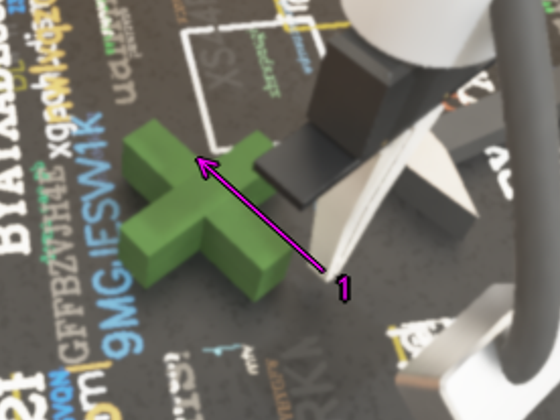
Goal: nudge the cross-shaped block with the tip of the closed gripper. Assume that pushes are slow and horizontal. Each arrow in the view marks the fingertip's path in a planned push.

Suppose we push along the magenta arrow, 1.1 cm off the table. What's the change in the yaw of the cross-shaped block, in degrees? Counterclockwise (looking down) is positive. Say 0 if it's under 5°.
41
